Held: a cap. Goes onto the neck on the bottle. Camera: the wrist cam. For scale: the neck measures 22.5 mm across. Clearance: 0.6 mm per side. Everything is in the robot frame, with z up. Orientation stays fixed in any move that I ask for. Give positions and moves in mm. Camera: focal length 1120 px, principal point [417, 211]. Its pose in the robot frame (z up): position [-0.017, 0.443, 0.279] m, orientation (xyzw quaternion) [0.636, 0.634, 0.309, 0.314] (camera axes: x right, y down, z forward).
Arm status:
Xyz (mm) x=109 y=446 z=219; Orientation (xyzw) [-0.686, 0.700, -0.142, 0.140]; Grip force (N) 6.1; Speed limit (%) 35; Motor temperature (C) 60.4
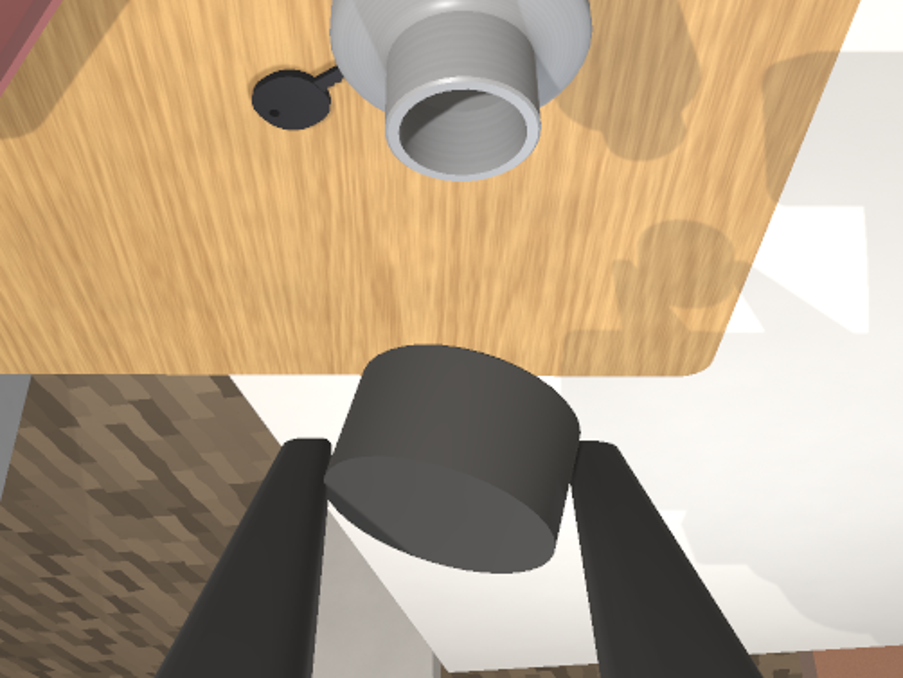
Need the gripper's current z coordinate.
219 mm
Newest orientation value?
[-0.686, 0.700, -0.142, 0.140]
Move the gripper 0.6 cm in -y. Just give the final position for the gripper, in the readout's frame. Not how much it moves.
x=109 y=440 z=219
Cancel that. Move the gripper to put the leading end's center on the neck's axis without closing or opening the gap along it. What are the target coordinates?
x=109 y=446 z=219
